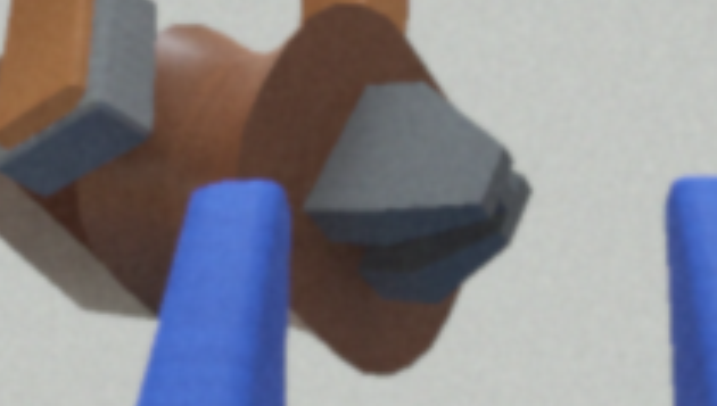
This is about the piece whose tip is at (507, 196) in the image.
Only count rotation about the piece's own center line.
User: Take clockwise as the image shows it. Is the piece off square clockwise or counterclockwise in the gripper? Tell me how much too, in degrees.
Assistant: clockwise, 14 deg
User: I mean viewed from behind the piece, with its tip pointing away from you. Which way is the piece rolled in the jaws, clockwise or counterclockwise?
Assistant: counterclockwise
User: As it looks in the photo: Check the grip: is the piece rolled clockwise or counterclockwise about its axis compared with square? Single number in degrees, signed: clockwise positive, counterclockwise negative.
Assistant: 14
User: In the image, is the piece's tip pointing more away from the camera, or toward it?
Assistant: toward
